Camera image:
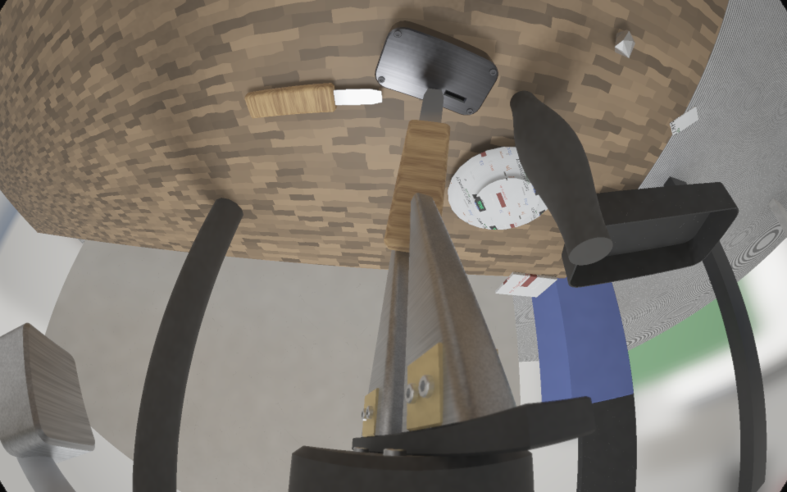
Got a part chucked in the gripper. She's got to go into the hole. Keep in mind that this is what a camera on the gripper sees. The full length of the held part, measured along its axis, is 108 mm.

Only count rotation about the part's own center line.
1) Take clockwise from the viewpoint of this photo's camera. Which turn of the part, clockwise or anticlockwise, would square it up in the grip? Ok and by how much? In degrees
Clockwise, 18.1 degrees
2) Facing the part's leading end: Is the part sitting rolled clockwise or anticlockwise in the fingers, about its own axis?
Clockwise
